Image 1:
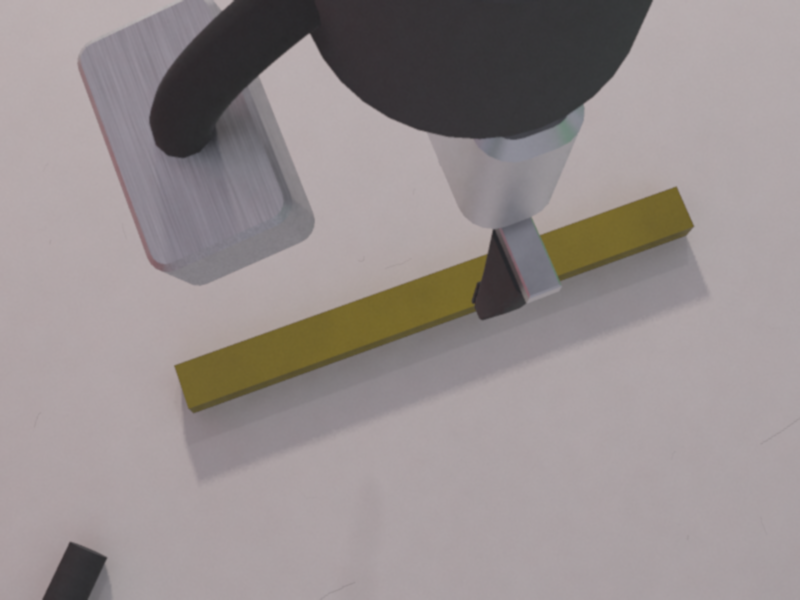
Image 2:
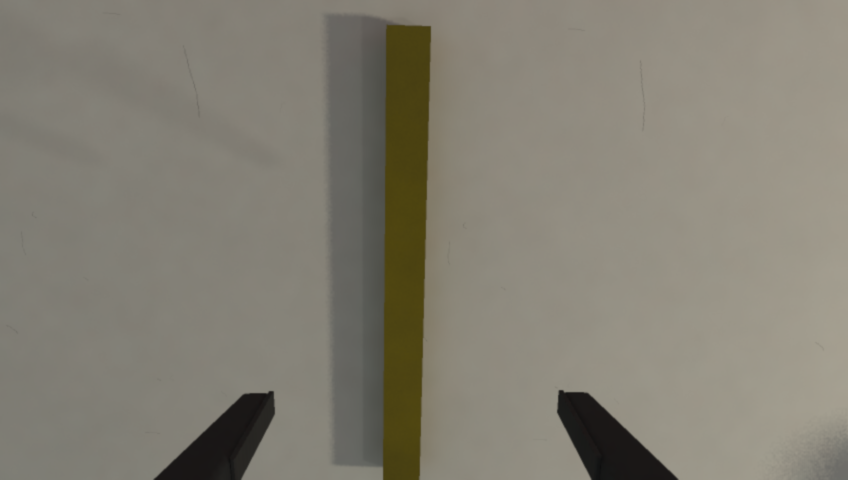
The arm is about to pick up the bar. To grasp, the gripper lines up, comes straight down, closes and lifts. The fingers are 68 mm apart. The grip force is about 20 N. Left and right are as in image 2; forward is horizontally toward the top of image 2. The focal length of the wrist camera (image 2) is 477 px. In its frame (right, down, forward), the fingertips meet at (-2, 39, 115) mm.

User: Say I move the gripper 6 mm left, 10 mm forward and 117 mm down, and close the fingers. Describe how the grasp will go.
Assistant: It's held firmly, and lifts cleanly.
